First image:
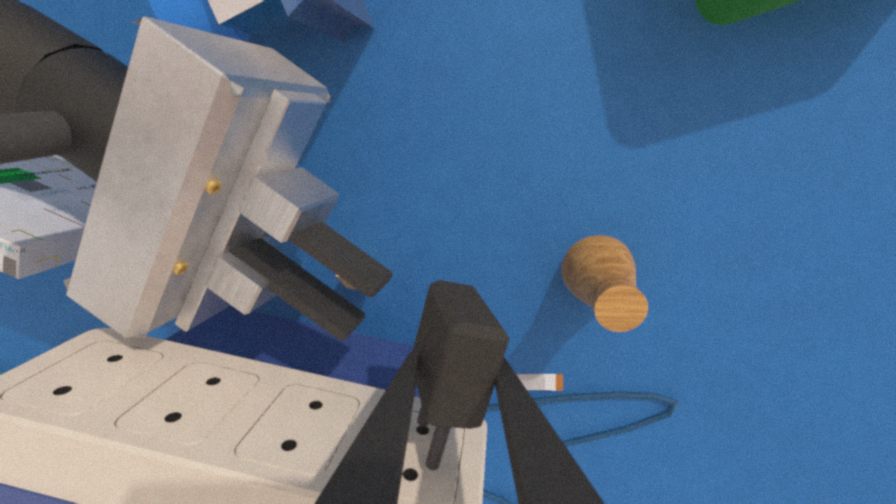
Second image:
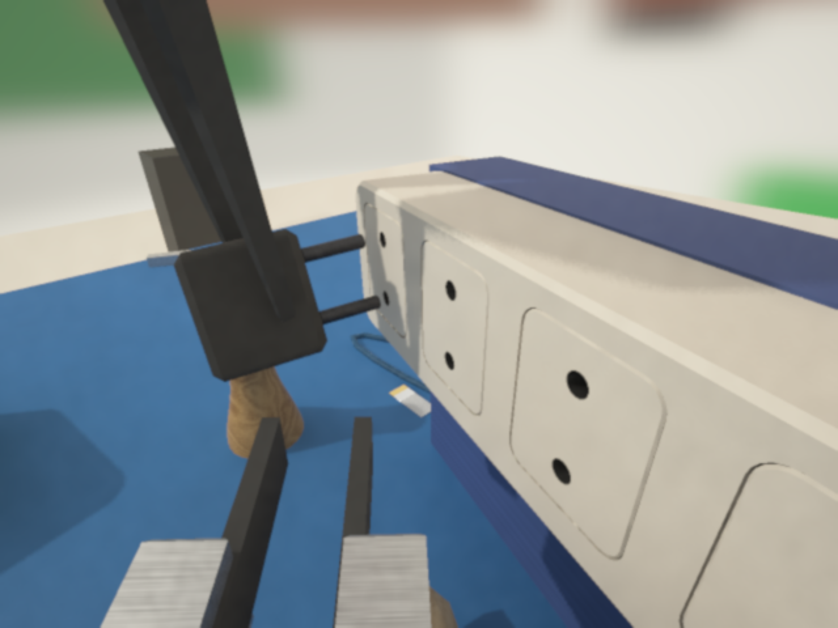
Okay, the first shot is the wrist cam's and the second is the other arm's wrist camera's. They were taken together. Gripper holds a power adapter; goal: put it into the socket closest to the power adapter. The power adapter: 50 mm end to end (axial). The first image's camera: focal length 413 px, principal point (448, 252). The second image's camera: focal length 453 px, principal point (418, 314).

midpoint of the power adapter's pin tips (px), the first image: (426, 443)
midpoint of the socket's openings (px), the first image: (416, 450)
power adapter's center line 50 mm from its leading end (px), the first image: (467, 302)
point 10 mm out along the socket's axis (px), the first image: (421, 426)
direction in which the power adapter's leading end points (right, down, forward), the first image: [-0.25, 0.94, 0.24]
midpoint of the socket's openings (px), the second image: (384, 270)
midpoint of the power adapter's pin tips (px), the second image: (371, 271)
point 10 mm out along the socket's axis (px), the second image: (353, 276)
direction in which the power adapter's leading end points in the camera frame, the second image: [0.92, -0.28, 0.28]
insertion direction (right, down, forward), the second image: [0.89, -0.23, 0.39]
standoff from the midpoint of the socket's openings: 3.2 mm
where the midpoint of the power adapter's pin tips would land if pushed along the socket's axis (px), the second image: (381, 269)
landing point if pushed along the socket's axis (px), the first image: (425, 450)
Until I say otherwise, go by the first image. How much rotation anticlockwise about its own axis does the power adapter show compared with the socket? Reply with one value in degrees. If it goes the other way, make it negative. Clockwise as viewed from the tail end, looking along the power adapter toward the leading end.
19
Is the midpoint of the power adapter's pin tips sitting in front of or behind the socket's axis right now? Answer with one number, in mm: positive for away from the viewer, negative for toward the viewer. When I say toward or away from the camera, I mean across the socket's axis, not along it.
0.6
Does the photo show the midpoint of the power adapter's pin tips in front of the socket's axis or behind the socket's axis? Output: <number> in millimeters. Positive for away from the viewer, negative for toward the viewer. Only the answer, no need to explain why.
0.6
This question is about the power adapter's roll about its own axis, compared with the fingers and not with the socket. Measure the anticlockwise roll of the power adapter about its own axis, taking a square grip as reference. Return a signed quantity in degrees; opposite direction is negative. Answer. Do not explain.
13
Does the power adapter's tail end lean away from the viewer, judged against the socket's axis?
yes
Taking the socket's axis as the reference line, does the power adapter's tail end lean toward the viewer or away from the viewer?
away
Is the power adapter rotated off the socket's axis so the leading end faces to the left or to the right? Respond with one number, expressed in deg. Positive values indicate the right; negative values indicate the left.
-5
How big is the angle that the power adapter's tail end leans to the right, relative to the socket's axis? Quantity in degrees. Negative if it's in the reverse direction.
5
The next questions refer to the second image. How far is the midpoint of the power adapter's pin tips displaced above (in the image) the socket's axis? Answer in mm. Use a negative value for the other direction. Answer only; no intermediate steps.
0.4
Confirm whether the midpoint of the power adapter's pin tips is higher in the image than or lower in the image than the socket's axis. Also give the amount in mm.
higher, 0.4 mm
